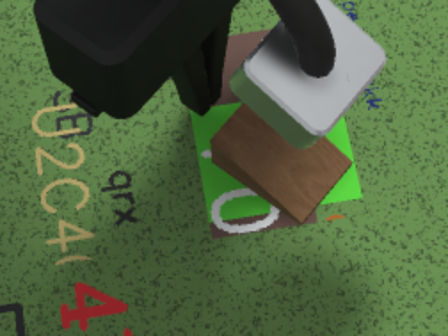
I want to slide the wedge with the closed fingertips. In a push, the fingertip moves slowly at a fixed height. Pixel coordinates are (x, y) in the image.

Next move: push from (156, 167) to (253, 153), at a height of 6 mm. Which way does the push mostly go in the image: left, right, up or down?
right

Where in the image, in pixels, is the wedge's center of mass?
(270, 147)

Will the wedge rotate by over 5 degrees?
No
